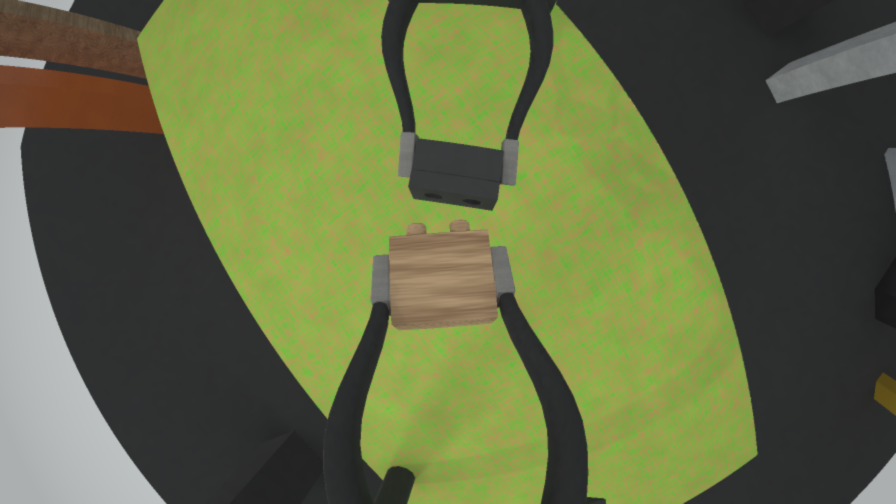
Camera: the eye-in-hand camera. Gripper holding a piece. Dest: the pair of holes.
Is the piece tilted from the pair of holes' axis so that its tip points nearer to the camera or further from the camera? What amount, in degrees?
14° further

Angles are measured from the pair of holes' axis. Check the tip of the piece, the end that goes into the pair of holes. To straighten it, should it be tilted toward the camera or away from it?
Toward the camera

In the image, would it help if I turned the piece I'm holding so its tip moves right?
Yes

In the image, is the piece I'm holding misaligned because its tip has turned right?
No

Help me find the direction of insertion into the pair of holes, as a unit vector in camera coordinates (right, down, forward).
[0.16, -0.98, 0.09]

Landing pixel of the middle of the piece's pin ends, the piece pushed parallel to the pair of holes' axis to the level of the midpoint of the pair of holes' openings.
(443, 190)

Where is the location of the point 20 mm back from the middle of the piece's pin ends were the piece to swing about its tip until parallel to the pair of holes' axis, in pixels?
(430, 269)

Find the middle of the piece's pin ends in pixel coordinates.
(437, 224)

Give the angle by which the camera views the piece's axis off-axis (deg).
66

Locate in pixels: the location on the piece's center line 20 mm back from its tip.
(440, 268)

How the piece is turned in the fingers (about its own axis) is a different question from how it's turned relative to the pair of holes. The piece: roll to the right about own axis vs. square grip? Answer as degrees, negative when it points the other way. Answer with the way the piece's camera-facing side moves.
0

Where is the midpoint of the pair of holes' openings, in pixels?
(452, 199)

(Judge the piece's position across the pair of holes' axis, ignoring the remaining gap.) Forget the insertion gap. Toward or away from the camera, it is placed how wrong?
Too much toward the camera

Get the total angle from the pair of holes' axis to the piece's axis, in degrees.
19
